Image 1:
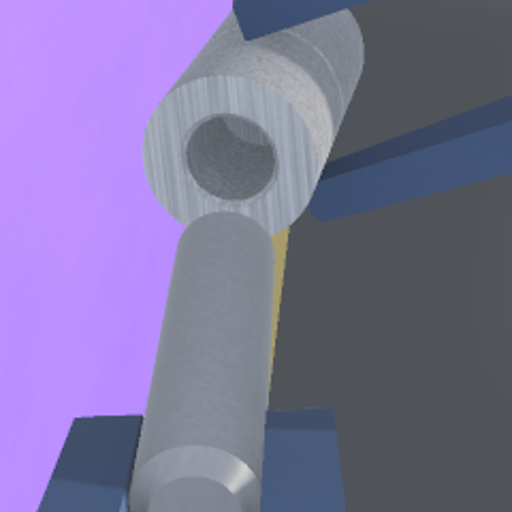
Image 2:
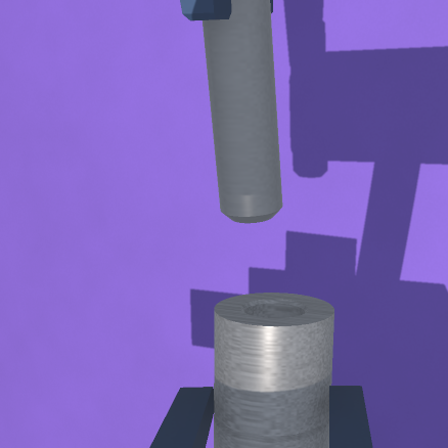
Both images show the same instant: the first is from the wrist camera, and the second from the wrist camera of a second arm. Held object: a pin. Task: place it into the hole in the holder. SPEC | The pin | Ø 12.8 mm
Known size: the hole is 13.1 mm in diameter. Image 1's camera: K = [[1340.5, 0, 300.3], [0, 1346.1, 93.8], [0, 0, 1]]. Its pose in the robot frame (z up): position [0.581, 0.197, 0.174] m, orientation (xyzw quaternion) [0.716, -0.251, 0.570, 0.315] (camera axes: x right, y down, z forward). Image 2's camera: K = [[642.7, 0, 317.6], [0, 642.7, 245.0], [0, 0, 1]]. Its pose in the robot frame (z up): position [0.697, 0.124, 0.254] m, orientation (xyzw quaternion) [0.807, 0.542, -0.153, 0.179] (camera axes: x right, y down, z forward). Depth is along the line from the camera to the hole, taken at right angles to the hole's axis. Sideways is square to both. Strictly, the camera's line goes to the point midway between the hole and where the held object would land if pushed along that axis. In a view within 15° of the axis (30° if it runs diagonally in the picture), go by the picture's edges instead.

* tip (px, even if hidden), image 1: (226, 248)
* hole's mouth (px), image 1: (228, 160)
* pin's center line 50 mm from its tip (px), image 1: (197, 494)
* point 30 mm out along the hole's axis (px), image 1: (174, 255)
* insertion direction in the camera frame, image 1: [0.17, -0.34, 0.92]
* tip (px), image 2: (252, 216)
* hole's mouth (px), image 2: (274, 308)
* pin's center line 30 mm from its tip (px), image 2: (240, 66)
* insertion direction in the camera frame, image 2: [-0.03, 0.98, 0.18]
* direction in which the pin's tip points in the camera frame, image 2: [0.04, 0.94, 0.33]
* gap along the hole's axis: 20.1 mm
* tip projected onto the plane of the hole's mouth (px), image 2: (250, 310)
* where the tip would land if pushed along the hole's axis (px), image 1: (257, 186)
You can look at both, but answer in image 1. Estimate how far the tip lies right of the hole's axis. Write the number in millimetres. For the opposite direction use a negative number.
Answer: +5.4
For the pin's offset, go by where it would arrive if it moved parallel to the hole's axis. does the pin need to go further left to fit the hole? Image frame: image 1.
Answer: yes
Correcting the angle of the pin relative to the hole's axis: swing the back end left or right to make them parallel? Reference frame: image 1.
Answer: left
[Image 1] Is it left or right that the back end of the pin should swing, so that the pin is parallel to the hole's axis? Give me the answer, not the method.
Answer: left
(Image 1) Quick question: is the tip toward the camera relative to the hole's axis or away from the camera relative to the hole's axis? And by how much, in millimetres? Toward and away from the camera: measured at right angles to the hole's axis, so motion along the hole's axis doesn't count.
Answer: away, 1.4 mm
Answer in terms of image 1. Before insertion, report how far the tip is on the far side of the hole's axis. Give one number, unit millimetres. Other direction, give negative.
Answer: +1.4
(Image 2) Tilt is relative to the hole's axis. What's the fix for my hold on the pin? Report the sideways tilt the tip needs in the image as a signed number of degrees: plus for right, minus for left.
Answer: -5°
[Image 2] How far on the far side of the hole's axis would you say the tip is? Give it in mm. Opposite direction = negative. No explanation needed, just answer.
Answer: -2.2
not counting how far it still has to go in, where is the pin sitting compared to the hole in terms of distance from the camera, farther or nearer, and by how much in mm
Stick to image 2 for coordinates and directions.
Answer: nearer, 2.2 mm
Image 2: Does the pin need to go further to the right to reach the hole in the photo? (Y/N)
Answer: Y
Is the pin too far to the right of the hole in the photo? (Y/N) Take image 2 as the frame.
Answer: N
